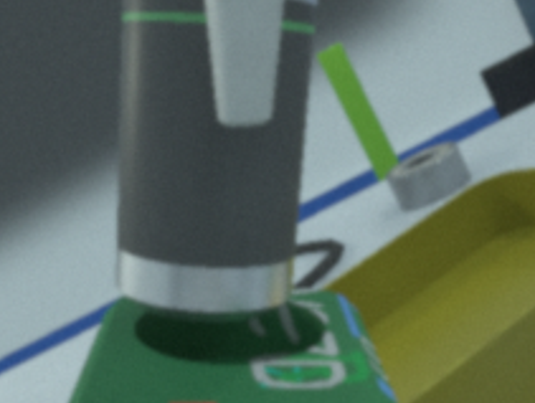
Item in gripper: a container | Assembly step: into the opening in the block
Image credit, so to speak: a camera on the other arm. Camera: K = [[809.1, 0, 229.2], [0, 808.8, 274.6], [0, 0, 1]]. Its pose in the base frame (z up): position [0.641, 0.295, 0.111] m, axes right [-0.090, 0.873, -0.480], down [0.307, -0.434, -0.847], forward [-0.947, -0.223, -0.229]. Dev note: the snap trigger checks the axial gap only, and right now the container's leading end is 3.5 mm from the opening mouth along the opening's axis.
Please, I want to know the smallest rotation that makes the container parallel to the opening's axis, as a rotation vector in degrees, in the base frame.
[3, 4, -2]
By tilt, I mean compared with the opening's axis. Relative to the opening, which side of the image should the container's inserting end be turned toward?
Right
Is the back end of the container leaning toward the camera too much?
No
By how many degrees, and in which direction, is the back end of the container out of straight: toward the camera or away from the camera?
3.8°, away from the camera
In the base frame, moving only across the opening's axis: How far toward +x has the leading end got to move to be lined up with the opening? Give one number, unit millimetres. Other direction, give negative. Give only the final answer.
1.4
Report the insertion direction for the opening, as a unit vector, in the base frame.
[0.00, -0.48, -0.88]
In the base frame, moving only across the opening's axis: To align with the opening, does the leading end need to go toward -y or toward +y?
+y
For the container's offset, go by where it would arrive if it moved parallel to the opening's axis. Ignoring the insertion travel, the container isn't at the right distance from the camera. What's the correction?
Bring it closer to the camera.
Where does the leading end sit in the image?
x=203, y=298
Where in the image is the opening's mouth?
x=230, y=325
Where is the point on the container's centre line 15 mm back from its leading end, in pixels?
x=209, y=197
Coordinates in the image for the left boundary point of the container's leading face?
x=129, y=294
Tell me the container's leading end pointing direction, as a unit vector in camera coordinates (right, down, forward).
[-0.06, 0.97, 0.24]
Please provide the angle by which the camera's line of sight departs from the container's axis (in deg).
74.2 degrees
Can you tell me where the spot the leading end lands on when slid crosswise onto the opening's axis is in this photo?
x=230, y=302
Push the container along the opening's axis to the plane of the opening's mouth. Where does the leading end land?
x=203, y=321
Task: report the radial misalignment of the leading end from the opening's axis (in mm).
4.3 mm
